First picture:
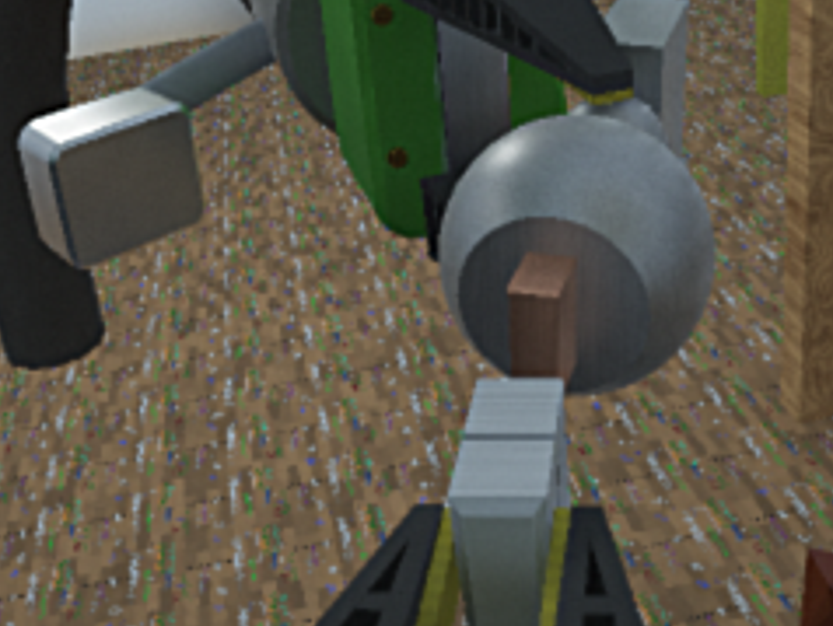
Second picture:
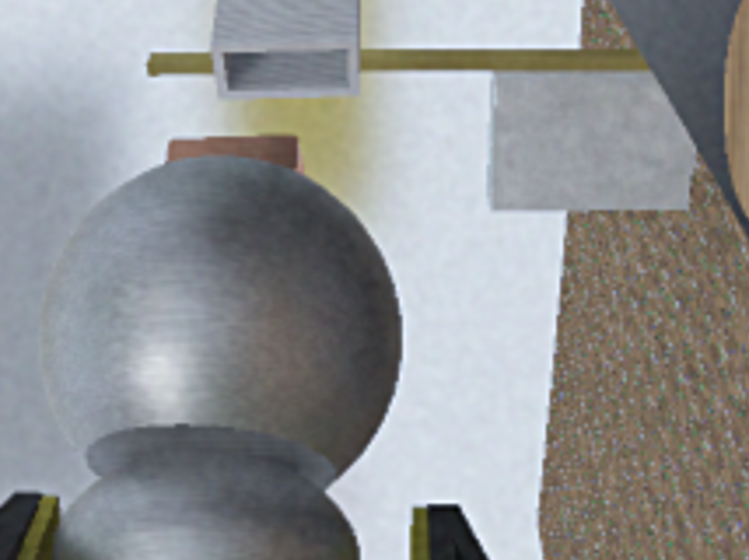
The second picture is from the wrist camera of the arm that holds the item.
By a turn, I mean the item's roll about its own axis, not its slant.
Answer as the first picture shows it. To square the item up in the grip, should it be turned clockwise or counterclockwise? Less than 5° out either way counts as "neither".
neither

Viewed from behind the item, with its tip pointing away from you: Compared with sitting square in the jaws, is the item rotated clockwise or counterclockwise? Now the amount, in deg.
3° counterclockwise
